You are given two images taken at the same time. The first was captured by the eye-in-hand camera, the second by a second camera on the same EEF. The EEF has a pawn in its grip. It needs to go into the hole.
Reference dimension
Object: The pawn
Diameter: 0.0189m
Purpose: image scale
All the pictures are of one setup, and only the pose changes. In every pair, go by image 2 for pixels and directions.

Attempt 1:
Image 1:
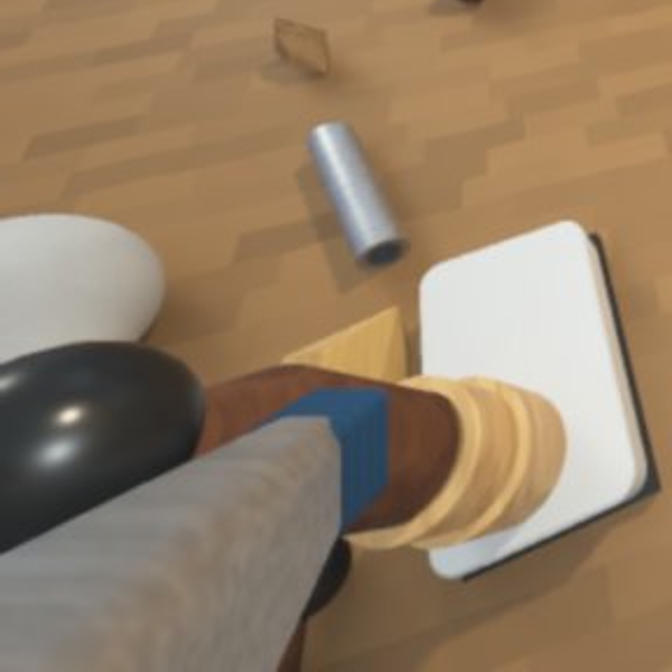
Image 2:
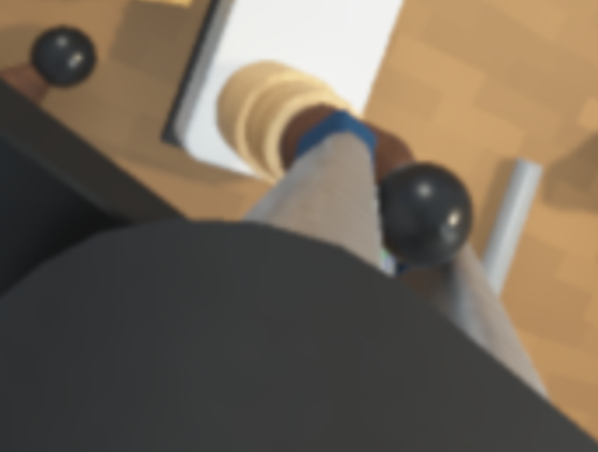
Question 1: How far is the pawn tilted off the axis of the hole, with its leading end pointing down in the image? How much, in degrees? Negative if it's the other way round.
0.0
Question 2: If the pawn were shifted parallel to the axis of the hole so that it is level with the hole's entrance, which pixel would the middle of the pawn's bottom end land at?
(317, 144)
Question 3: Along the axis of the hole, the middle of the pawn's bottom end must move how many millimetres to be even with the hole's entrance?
0.9 mm

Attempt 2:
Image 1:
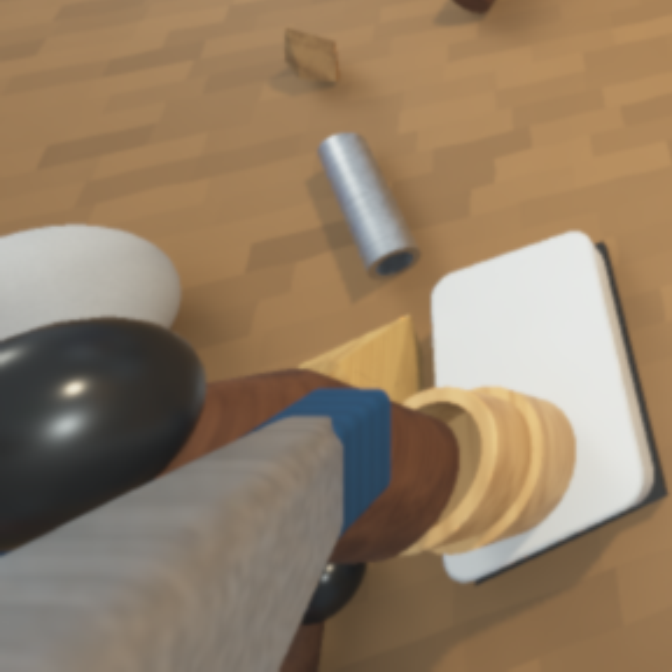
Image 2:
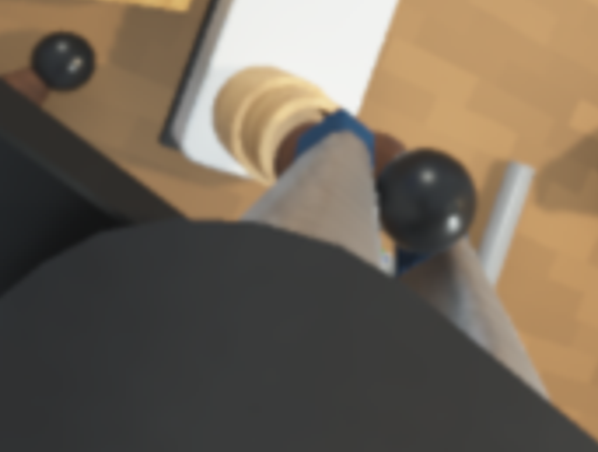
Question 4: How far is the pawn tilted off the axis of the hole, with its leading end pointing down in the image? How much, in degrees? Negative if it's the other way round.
6.7
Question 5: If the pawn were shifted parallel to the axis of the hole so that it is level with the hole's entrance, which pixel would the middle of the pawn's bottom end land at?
(304, 157)
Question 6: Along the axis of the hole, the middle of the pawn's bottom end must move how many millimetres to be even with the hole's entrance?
6.2 mm

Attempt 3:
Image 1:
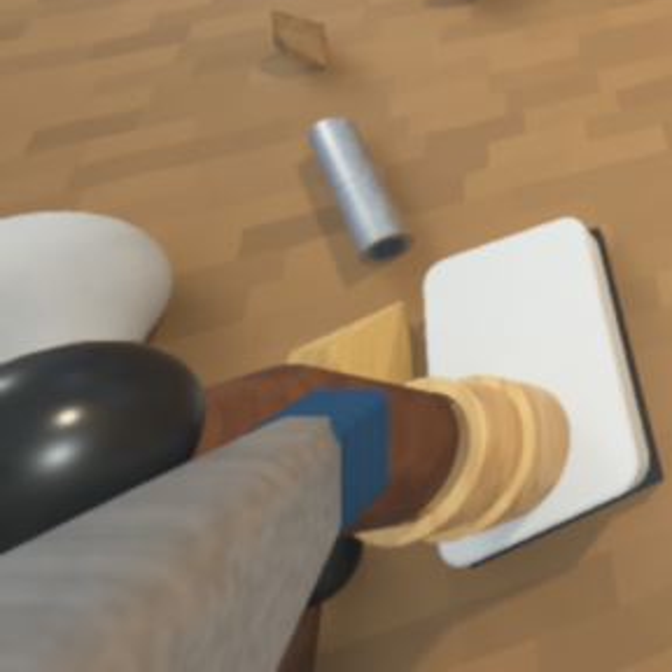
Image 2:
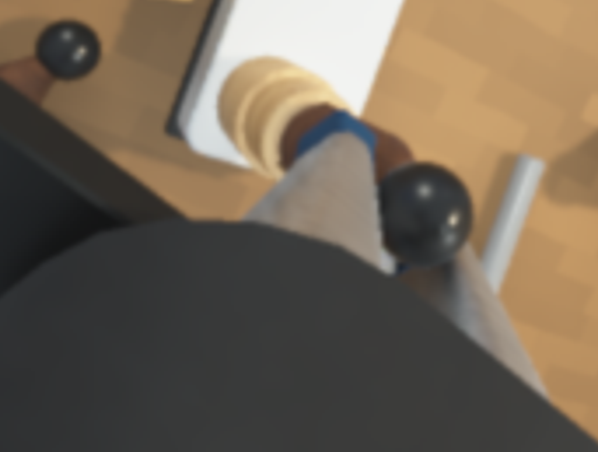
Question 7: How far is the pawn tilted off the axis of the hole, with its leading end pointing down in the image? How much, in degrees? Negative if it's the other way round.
1.4
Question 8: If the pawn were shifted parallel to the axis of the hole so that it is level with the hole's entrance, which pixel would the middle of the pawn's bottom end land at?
(314, 142)
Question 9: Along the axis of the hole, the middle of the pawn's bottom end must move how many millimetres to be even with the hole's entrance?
3.3 mm
